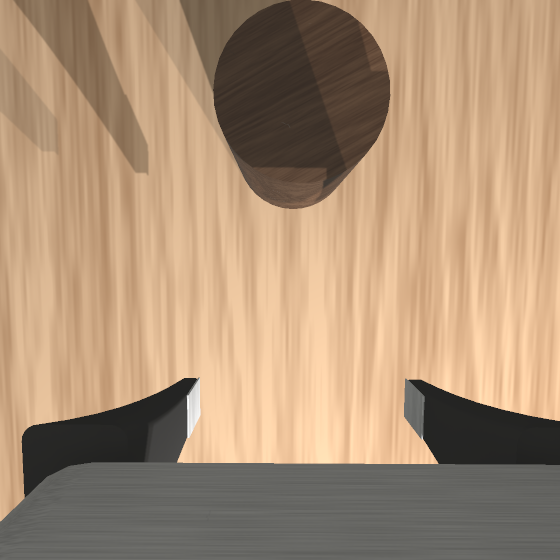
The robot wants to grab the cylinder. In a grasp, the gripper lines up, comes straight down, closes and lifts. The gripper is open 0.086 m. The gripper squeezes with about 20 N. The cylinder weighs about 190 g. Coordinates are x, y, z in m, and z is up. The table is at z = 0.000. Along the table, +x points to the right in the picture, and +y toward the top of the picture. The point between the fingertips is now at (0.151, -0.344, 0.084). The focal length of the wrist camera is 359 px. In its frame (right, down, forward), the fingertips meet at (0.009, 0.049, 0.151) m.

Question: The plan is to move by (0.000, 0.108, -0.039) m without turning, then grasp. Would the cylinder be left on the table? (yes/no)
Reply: no

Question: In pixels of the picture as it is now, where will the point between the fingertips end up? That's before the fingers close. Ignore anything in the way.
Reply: (298, 159)

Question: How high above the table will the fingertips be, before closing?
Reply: 0.045 m
